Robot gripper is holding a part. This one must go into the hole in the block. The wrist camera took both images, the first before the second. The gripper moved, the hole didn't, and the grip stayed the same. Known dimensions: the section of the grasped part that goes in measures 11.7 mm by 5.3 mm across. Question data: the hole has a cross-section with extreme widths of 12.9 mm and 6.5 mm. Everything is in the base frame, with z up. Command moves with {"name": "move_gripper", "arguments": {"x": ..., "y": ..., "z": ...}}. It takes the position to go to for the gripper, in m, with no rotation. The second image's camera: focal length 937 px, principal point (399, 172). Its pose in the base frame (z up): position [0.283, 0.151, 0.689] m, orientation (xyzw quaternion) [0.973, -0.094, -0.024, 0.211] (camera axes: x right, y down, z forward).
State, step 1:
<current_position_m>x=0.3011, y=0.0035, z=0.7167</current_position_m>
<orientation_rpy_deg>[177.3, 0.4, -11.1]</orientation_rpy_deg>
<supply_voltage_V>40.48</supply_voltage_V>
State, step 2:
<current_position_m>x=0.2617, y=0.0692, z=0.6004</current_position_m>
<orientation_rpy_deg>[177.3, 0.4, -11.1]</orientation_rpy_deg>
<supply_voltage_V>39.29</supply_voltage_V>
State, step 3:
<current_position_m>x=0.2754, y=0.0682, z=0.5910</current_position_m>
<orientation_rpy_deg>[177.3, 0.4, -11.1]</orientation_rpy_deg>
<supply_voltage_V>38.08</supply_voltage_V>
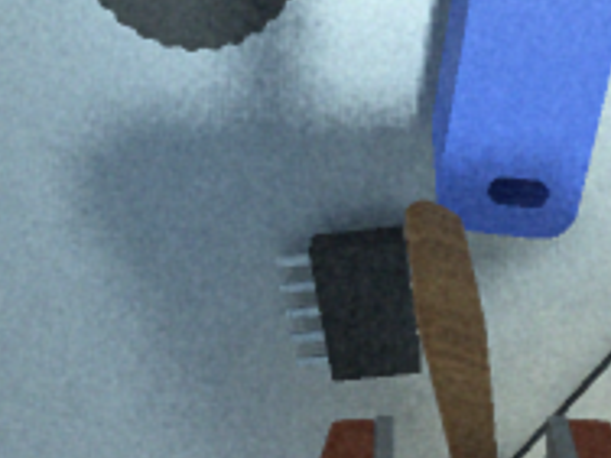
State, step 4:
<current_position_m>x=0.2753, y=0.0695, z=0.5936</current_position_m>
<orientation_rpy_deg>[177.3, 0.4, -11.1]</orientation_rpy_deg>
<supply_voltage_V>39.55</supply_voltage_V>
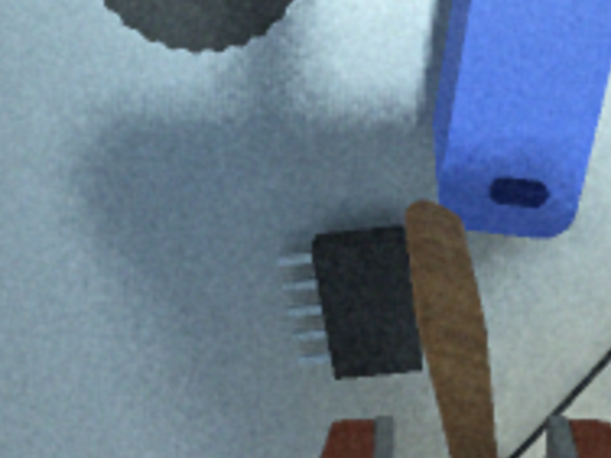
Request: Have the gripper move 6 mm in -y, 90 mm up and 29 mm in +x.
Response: {"name": "move_gripper", "arguments": {"x": 0.3043, "y": 0.0635, "z": 0.6836}}
